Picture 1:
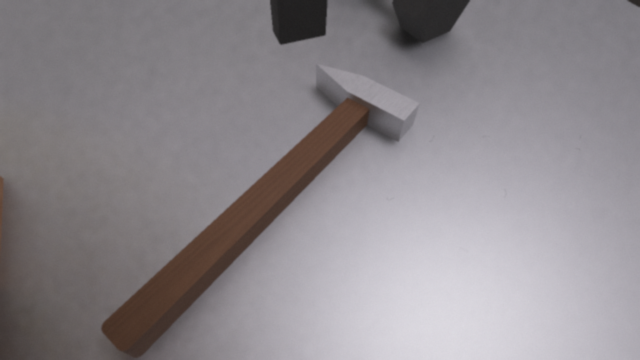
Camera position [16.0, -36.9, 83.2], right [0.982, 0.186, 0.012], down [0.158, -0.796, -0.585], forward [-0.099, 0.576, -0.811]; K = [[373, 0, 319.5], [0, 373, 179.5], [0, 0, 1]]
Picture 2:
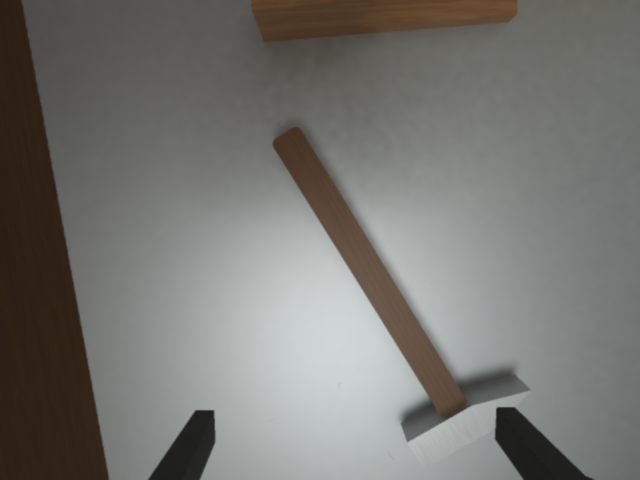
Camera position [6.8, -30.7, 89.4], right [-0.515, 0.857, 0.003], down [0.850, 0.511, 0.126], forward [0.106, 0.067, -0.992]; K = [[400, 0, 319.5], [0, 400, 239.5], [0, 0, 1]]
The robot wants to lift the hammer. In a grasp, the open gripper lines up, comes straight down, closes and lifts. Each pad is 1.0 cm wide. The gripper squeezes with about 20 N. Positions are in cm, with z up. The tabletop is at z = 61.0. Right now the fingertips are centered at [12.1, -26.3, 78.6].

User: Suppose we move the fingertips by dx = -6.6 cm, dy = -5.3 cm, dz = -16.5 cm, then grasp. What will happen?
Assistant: It swings in the fingers, since they grip too far from its center of mass.

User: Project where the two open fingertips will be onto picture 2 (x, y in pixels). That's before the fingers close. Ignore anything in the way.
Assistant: [256, 165] and [377, 164]

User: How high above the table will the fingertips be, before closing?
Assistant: 1.1 cm
